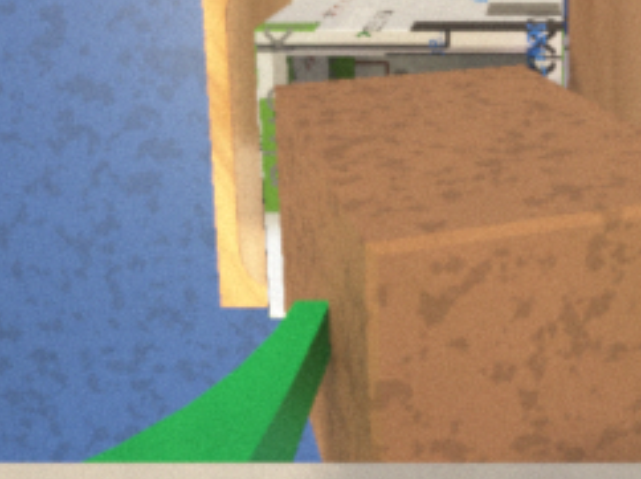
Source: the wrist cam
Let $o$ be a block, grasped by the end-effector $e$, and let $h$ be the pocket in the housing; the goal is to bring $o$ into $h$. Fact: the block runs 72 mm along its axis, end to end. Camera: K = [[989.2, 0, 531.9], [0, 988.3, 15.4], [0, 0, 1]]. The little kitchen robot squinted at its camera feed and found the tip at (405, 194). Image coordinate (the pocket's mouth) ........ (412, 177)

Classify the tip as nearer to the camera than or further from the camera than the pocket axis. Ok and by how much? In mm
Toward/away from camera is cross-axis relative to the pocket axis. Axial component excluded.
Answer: 0 mm

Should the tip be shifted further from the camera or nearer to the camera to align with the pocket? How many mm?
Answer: 0 mm

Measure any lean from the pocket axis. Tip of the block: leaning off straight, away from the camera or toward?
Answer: Away

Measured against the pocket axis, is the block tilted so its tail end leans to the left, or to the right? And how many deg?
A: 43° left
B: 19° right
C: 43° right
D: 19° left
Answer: B
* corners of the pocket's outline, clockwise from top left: (283, 57), (535, 57), (534, 292), (294, 292)
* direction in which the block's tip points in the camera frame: [-0.36, -0.14, 0.92]
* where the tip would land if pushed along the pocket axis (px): (411, 179)
